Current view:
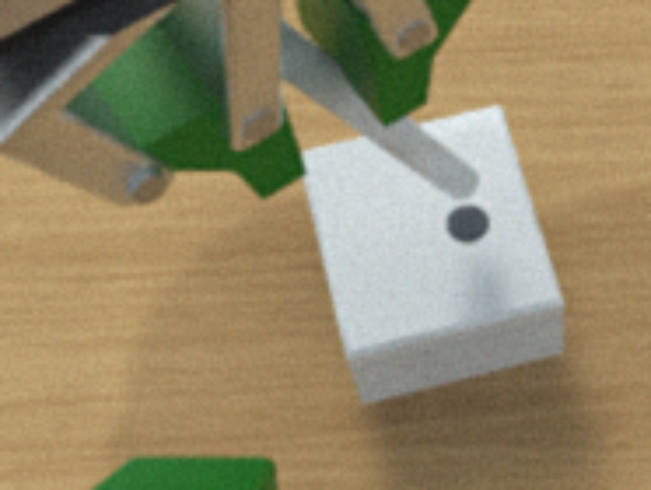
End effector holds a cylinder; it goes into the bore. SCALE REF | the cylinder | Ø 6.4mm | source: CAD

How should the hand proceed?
Tilt the cylinder's upper end 23.4° right and 8.5° away from the camera, pivoting on its bottom. Move the cylinder 2.4 mm towards the camera. Then push it straight in.
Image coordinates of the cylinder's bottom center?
(462, 182)
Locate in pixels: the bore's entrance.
(467, 223)
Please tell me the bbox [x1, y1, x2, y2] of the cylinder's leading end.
[445, 164, 479, 200]
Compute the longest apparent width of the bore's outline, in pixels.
45
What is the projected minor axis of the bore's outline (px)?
38
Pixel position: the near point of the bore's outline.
(470, 242)
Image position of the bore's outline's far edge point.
(465, 204)
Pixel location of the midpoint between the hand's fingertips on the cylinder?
(304, 96)
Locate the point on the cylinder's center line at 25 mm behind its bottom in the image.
(389, 128)
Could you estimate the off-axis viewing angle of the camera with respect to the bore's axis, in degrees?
30.7
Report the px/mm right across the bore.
5.8
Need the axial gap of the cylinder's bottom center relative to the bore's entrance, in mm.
9.5
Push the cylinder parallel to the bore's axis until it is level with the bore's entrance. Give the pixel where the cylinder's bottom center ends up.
(465, 211)
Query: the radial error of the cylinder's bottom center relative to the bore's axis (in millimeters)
2.4
